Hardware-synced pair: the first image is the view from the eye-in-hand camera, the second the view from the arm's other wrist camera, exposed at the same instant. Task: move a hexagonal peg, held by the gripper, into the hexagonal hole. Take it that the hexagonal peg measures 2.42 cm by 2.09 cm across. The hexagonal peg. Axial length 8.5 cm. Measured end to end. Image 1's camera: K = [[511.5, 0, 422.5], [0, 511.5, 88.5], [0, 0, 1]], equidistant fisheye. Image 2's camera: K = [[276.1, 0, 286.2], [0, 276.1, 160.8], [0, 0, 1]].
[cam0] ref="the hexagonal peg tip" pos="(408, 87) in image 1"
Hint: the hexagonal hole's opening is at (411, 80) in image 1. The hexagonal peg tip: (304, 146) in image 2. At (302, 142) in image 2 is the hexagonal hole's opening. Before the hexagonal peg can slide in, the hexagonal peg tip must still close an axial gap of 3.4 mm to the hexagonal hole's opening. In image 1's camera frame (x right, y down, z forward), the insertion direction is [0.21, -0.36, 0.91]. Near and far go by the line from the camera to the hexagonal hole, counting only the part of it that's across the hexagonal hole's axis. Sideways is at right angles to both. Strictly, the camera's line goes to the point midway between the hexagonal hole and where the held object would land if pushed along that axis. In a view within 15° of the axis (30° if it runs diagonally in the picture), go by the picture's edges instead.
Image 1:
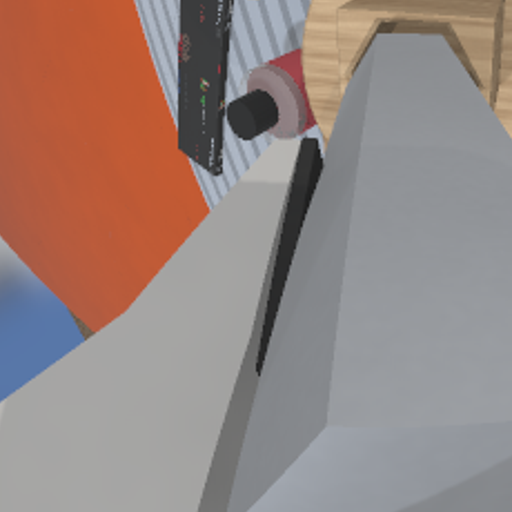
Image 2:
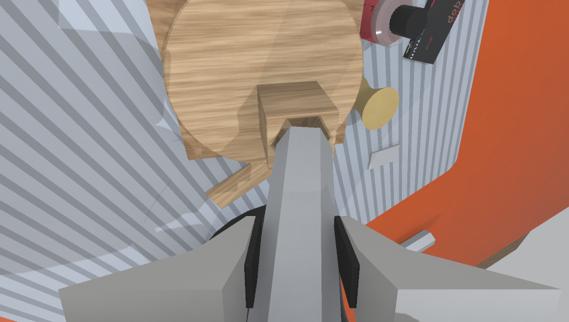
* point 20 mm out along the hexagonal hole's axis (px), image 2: (314, 169)
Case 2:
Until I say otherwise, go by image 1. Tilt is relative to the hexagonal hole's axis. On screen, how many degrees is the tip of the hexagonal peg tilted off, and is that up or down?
7°, down
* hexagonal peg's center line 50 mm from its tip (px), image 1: (427, 211)
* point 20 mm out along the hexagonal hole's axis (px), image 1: (383, 123)
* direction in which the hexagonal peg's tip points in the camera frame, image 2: [0.08, -0.70, 0.71]
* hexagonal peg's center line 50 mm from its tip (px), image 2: (298, 254)
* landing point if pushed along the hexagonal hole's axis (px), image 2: (302, 142)
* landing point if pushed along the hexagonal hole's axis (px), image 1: (412, 81)
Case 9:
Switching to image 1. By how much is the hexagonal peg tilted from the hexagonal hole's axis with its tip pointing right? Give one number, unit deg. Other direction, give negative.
-16
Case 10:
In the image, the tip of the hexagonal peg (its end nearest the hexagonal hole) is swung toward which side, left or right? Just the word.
left
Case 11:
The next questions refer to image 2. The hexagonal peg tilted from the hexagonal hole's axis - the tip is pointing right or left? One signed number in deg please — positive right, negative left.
+17
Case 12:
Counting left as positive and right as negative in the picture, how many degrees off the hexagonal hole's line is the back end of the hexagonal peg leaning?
17°
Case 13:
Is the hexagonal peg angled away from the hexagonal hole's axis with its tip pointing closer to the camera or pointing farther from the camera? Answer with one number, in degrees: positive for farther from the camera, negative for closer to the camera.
-1
